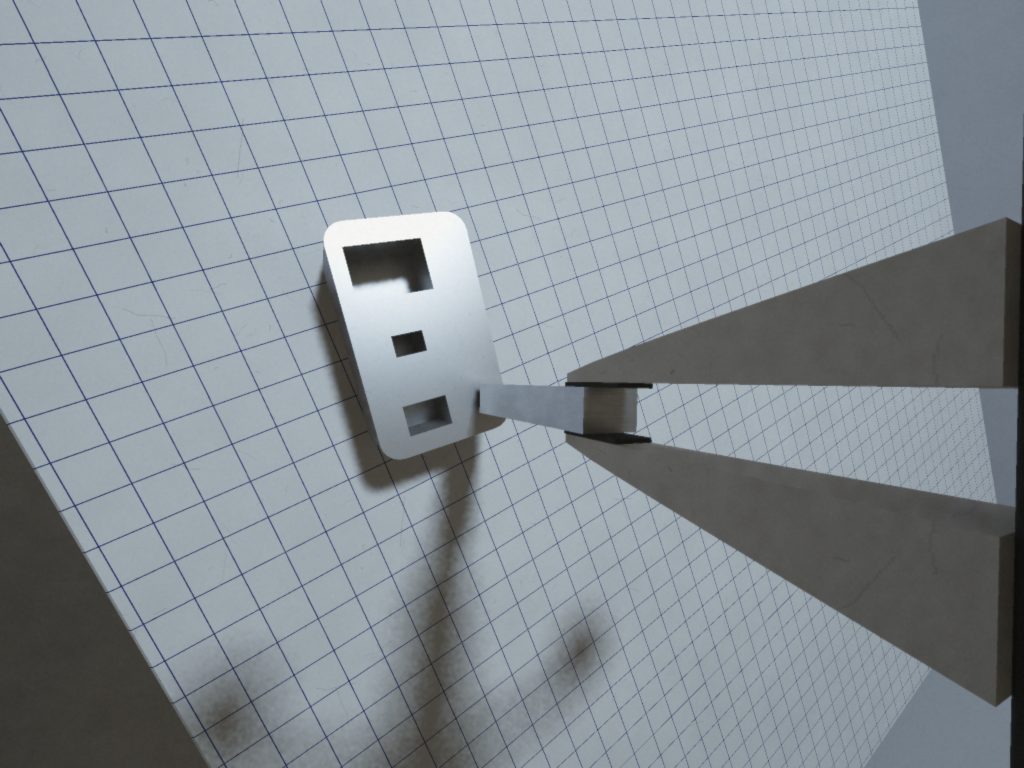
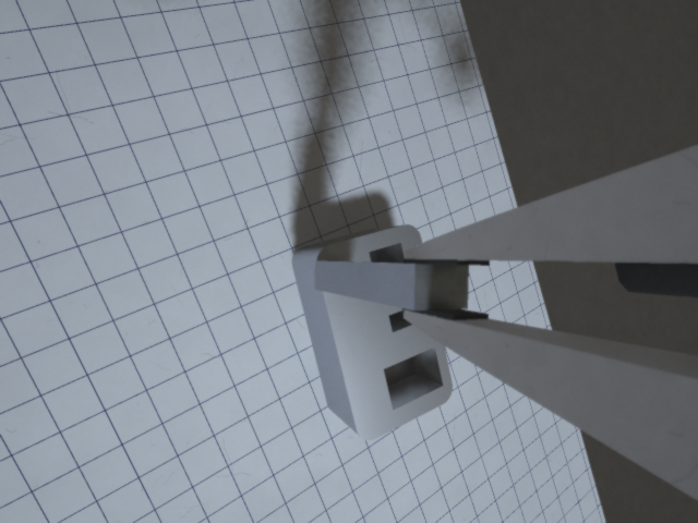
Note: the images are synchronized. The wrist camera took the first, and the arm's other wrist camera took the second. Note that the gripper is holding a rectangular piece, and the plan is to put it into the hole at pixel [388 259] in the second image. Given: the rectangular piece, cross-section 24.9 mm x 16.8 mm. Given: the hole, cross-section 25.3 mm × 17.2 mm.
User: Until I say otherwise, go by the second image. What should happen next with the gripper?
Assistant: Twist the rectangular piece 16° counterclockwise, as seen from its tail end. Shift the rectangular piece 11.5 mm up in the image and 40.9 mm away from the camera. Then push it straight in.
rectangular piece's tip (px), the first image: x=499, y=398
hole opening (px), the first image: x=428, y=415
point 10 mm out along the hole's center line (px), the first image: x=432, y=416
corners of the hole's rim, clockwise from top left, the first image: x=402, y=407, x=445, y=394, x=452, y=423, x=410, y=436
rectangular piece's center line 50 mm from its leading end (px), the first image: x=541, y=402
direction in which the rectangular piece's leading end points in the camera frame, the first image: [-0.42, -0.01, 0.91]
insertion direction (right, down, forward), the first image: [-0.42, -0.01, 0.91]
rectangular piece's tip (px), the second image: x=334, y=275
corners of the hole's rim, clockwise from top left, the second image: x=368, y=251, x=401, y=242, x=406, y=267, x=374, y=277
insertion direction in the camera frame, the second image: [-0.42, -0.01, 0.91]
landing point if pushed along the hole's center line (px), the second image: x=330, y=274
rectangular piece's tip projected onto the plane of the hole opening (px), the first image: x=495, y=398
